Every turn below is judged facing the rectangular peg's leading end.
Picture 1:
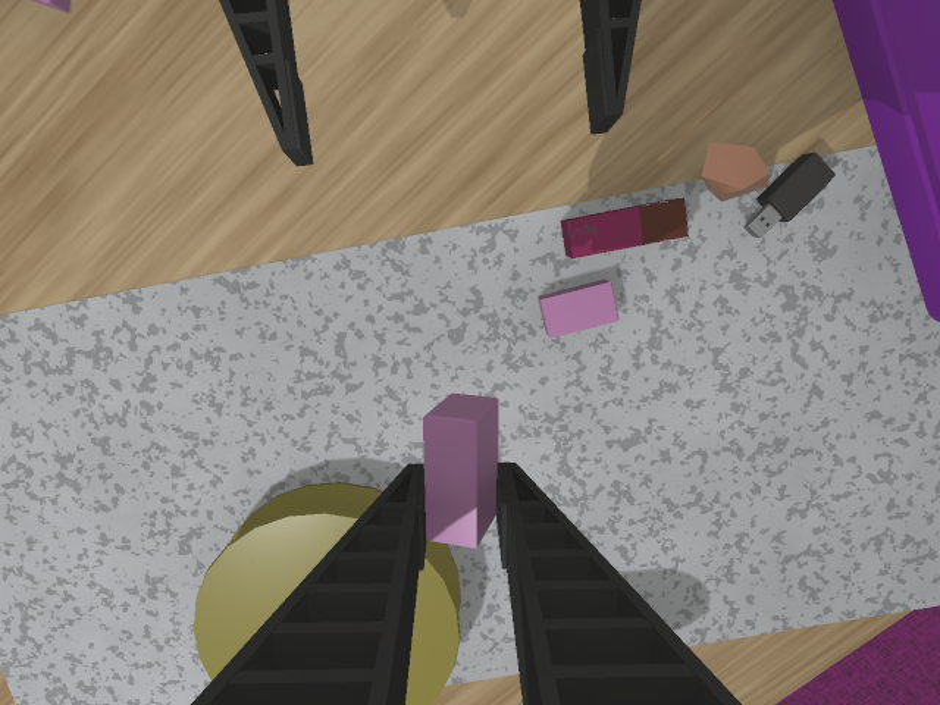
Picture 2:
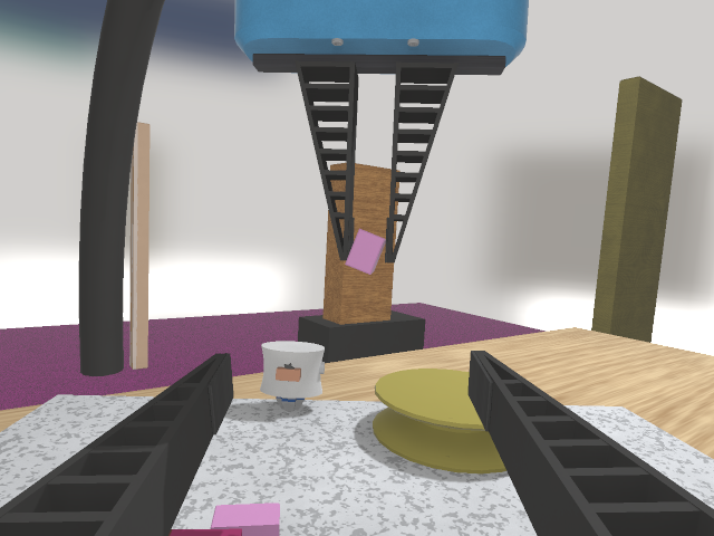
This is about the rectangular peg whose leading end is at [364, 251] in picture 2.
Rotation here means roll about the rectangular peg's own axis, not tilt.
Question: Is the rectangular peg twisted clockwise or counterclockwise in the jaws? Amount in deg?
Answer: 20° clockwise
